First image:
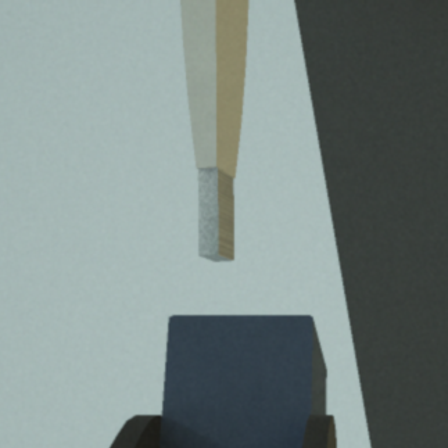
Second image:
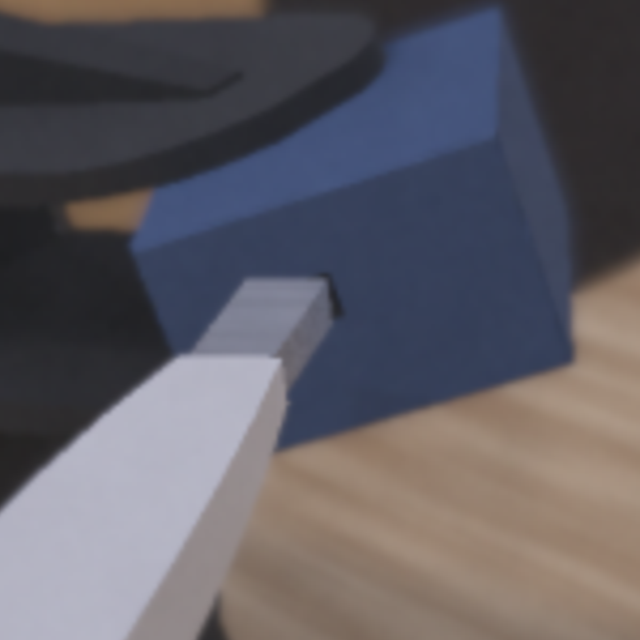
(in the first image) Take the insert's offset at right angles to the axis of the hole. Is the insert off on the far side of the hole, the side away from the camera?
Yes
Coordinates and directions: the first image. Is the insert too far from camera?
Yes
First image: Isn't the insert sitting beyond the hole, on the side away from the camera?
Yes
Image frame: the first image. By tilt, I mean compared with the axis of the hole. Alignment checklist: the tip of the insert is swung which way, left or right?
right
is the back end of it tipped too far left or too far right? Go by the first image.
left
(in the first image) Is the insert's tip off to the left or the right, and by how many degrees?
The right, 3°
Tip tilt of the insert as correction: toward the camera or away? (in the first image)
As correction, the tip should be tilted 12° toward the camera.
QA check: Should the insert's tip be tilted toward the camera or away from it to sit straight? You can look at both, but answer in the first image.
The tip should be tilted 12° toward the camera.
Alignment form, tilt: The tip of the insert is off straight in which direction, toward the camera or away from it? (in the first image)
The tip is off straight by 12° away from the camera.
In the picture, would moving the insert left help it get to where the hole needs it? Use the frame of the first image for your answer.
No
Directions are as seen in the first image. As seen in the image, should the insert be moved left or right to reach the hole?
Right
